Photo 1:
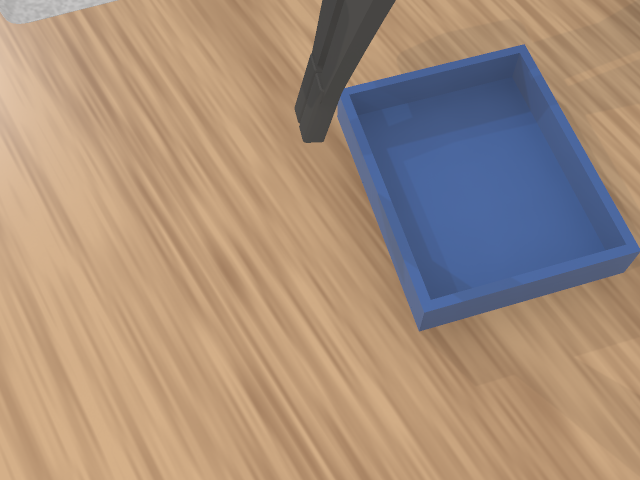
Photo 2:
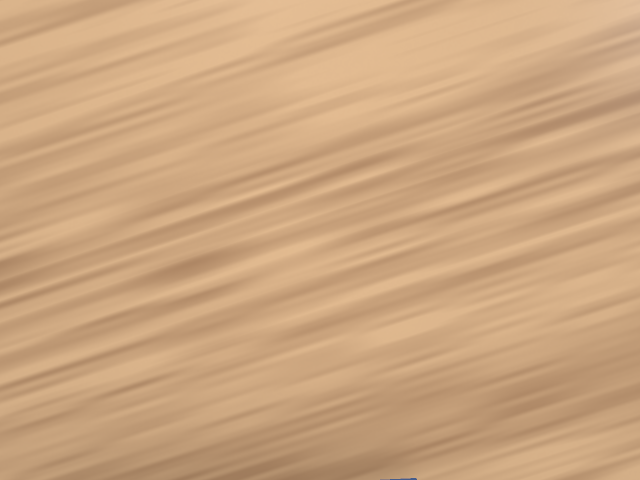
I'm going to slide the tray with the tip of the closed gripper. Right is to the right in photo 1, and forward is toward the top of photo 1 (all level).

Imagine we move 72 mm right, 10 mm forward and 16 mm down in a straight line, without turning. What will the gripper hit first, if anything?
Nothing
